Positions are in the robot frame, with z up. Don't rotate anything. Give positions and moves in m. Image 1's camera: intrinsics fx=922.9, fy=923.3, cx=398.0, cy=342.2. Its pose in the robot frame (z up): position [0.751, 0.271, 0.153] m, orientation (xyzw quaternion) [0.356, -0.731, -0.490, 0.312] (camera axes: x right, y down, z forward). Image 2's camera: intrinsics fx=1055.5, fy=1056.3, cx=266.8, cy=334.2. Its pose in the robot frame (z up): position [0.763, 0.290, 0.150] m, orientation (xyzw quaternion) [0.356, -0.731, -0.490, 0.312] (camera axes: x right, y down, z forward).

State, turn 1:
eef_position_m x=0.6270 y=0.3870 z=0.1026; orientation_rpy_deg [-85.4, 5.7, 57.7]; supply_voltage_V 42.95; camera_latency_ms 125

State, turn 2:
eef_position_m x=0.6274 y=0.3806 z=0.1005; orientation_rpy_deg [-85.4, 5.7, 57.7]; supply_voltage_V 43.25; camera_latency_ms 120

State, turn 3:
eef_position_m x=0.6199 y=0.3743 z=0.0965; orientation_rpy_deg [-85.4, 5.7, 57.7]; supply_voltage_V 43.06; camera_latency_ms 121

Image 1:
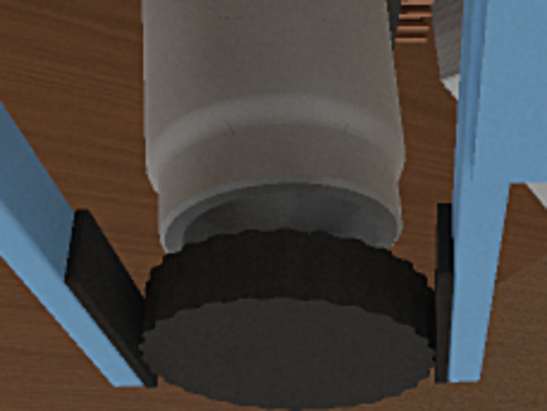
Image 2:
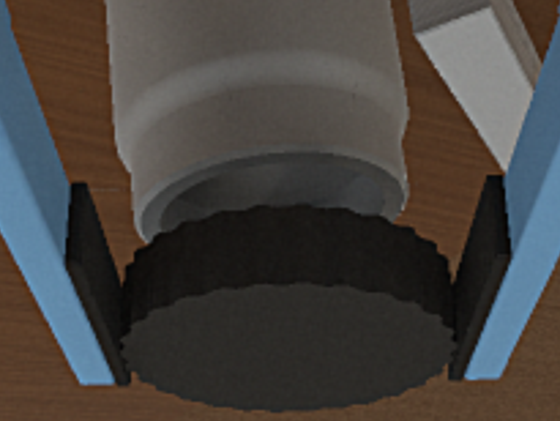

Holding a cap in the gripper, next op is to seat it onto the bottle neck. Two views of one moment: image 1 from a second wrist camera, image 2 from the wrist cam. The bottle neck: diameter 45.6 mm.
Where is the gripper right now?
x=0.6199 y=0.3743 z=0.0965

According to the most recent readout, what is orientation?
[-85.4, 5.7, 57.7]

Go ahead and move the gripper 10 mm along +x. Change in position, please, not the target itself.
x=0.0100 y=0.0000 z=0.0000
